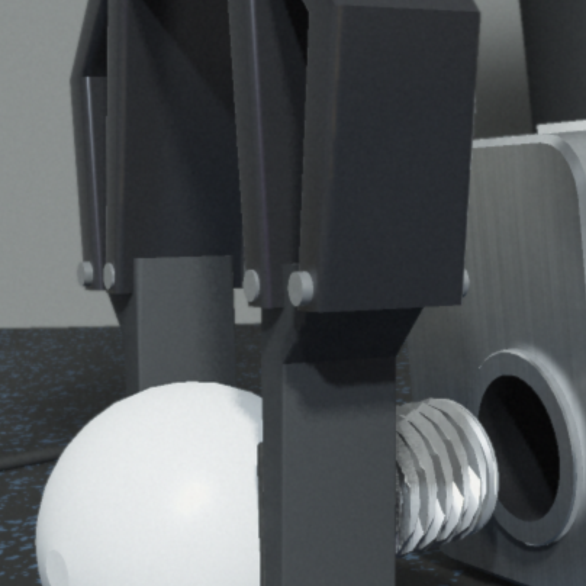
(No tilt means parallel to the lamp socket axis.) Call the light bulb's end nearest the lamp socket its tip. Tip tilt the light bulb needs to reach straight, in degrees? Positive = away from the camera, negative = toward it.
-11°
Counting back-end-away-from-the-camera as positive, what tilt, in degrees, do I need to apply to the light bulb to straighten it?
11 degrees
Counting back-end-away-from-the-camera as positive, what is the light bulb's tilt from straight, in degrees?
-11 degrees
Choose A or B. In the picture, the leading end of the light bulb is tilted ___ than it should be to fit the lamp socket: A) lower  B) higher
B
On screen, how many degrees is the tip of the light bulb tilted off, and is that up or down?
3°, up
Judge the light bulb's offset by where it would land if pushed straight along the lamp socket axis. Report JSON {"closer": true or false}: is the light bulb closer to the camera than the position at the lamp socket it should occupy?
{"closer": false}
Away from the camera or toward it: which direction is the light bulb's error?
Away from the camera.
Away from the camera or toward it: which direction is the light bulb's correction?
Toward the camera.
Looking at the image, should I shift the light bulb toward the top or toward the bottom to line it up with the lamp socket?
Shift it toward the top of the image.
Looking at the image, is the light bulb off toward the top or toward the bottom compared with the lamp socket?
It's off toward the bottom of the image.
